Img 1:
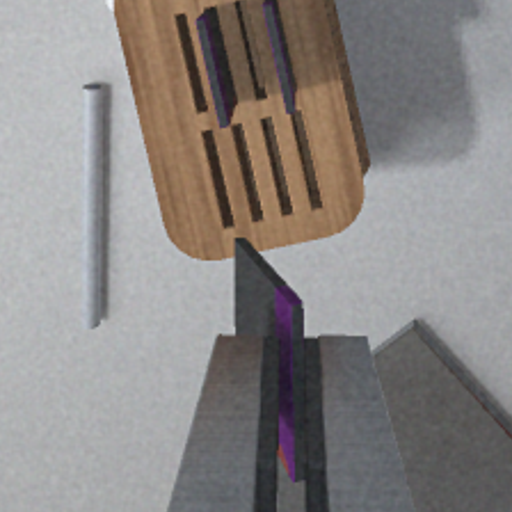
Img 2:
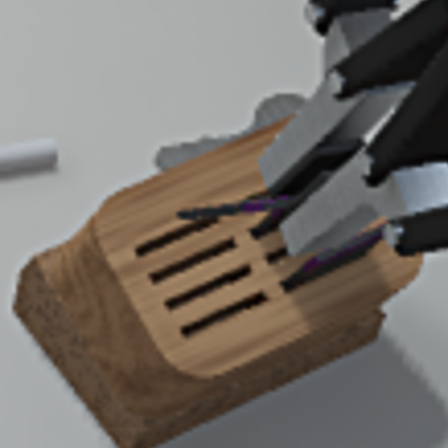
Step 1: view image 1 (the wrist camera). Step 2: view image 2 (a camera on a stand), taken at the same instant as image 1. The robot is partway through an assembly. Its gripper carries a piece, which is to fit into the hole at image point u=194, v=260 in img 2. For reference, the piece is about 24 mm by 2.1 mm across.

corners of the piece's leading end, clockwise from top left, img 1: [233, 238], [244, 236], [246, 371], [235, 373]
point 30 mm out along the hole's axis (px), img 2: [241, 215]
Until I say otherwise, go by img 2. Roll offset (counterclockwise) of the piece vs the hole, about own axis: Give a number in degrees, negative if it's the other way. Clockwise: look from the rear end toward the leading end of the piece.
-13
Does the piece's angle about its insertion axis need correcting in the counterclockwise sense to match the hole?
Yes.
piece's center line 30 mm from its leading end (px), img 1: [293, 384]
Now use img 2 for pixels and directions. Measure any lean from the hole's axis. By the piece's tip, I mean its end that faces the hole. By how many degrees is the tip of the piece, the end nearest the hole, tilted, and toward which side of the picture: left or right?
12° to the left
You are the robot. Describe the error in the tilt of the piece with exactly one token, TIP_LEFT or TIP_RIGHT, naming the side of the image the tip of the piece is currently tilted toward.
TIP_LEFT
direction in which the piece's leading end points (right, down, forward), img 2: [-0.39, 0.06, 0.92]
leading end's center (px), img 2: [223, 208]
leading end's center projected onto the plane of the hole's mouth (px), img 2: [158, 272]
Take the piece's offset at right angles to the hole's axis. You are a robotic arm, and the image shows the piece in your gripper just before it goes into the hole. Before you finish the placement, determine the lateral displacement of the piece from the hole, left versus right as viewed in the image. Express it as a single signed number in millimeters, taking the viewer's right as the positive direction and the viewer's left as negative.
-9 mm
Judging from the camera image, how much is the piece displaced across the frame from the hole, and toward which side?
9 mm toward the left
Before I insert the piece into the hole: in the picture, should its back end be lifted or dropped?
Lifted
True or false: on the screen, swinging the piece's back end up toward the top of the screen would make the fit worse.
False
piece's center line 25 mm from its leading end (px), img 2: [289, 201]
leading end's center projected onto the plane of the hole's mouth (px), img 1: [252, 212]
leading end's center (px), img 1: [239, 304]
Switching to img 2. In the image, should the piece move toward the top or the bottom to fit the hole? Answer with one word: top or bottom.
top
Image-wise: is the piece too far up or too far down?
Too far down
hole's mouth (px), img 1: [247, 173]
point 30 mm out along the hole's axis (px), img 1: [238, 226]
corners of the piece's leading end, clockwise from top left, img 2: [176, 211], [267, 196], [268, 206], [178, 220]
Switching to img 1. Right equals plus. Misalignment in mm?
3 mm
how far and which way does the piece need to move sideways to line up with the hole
3 mm left
